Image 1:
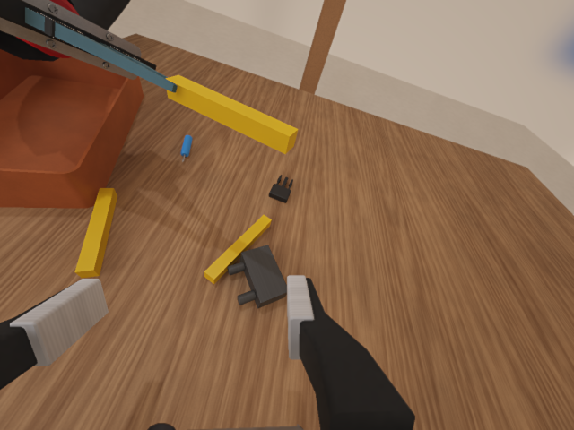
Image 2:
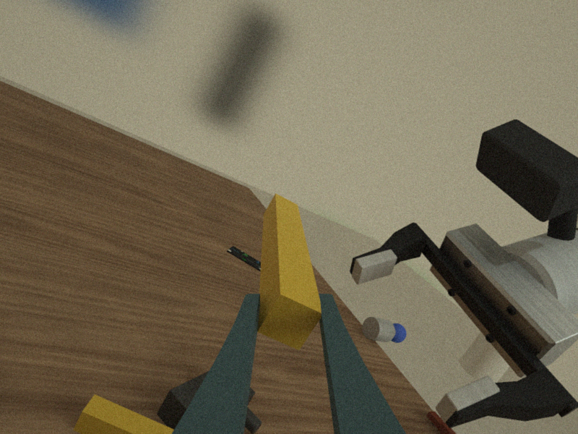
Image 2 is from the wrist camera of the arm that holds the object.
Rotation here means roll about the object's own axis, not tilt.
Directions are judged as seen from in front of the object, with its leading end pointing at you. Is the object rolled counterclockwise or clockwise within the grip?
counterclockwise

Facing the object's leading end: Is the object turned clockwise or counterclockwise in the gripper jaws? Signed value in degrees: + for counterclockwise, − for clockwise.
29.0
